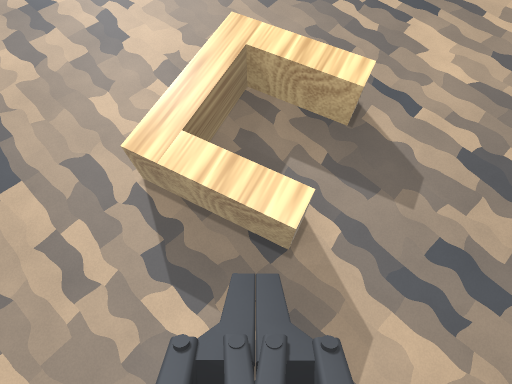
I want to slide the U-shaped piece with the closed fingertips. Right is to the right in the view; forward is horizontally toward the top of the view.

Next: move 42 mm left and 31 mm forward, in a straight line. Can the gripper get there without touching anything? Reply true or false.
true
